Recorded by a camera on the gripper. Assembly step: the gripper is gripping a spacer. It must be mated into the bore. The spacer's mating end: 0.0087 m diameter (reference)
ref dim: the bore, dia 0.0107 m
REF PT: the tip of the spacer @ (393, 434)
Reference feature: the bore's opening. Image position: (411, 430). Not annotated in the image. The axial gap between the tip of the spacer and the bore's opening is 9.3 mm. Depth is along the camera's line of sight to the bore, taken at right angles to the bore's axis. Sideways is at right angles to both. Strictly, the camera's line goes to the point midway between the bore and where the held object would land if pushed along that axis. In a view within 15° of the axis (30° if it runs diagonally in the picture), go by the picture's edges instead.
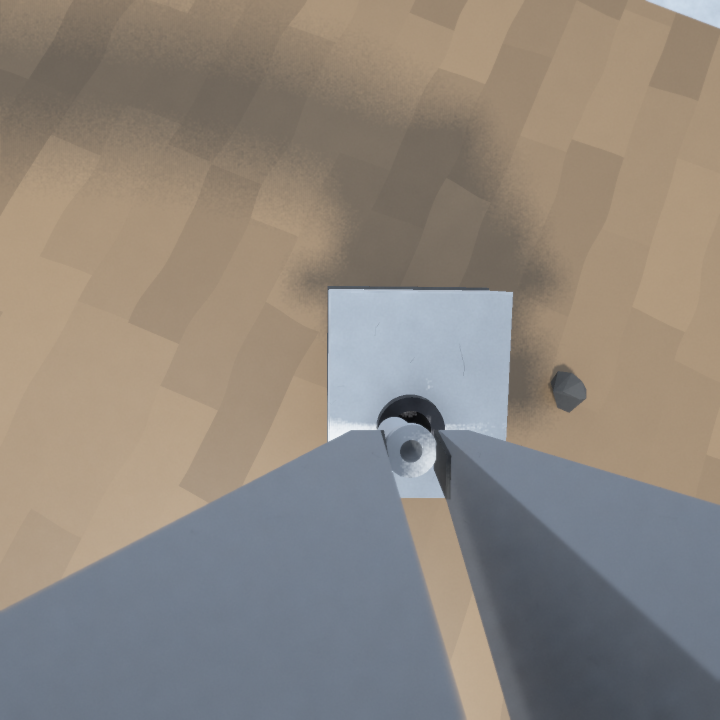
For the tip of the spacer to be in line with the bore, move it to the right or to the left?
Right
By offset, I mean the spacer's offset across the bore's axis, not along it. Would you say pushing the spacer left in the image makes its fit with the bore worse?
Yes
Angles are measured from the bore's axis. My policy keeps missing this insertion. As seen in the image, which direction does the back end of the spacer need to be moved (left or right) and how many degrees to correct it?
Left, 7.4 degrees
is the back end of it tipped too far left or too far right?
right
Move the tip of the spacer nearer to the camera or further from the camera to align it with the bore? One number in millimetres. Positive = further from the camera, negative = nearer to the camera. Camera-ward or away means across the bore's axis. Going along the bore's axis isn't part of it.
3.7
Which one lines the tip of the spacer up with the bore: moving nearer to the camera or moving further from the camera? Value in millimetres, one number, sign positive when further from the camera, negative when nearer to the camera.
3.7
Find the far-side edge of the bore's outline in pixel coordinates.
(418, 448)
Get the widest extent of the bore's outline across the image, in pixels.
40 px
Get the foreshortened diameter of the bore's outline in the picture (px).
38 px
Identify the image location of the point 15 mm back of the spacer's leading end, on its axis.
(408, 448)
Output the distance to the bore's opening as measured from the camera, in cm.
15.1 cm
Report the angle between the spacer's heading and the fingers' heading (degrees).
9.3°
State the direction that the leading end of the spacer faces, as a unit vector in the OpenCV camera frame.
[-0.15, -0.07, 0.99]
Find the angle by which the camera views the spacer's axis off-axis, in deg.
17.1°
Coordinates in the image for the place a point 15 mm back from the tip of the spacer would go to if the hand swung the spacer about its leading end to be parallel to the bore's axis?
(400, 452)
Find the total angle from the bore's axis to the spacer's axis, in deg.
7.5°
